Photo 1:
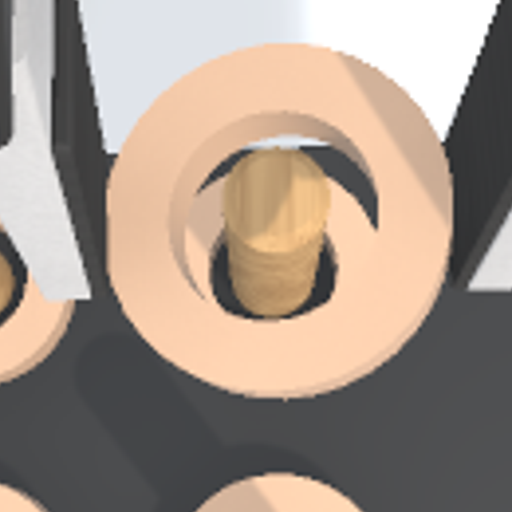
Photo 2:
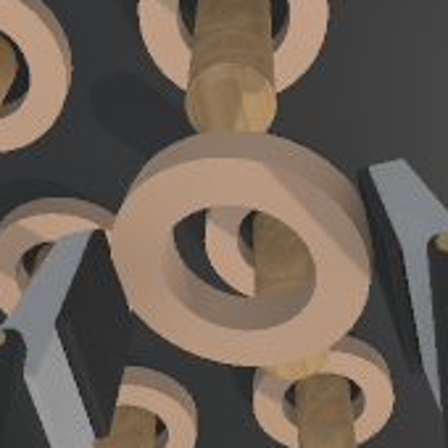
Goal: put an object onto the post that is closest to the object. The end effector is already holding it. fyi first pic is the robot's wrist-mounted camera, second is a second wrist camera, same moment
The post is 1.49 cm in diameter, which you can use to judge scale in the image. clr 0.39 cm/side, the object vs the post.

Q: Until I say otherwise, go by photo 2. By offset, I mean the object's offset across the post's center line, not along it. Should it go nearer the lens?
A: Yes
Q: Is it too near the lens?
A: No
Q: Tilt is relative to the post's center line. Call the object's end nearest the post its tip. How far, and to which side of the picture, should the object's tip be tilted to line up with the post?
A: 9.6° to the left
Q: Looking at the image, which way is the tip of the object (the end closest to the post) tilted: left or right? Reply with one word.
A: right
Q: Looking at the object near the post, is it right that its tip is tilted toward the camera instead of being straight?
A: Yes
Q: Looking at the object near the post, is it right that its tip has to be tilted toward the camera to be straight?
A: No
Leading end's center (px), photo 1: (281, 234)
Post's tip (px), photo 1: (276, 195)
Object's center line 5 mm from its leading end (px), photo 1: (274, 222)
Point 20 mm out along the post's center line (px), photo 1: (278, 142)
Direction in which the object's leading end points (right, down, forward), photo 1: [0.23, 0.07, 0.97]
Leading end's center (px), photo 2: (246, 239)
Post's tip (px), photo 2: (230, 110)
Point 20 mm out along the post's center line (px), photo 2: (229, 172)
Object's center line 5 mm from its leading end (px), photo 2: (240, 259)
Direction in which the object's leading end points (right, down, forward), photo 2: [0.17, -0.61, 0.77]
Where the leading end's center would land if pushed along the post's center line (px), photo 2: (246, 169)
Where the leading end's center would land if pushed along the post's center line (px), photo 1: (278, 276)
